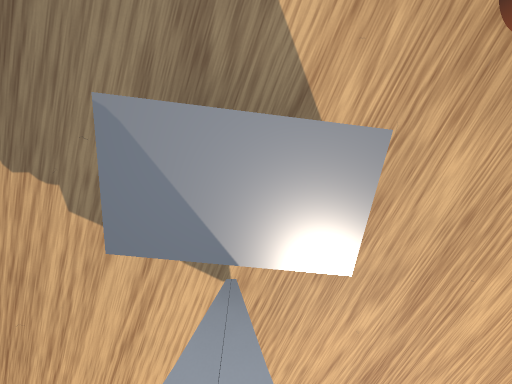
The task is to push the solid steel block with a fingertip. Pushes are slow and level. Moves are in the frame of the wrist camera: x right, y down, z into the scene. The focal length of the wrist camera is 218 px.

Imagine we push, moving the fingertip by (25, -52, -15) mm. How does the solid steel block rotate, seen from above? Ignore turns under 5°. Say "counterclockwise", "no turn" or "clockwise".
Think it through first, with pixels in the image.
The push goes from (232, 287) to (282, 187).
In the image, it goes mostly up.
The center of mass is at (243, 175). Projected to the push's height, it's at (244, 166).
The push's line passes right of the center of mass.
Pushing up, right of the center of mass, turns it counterclockwise.
Answer: counterclockwise
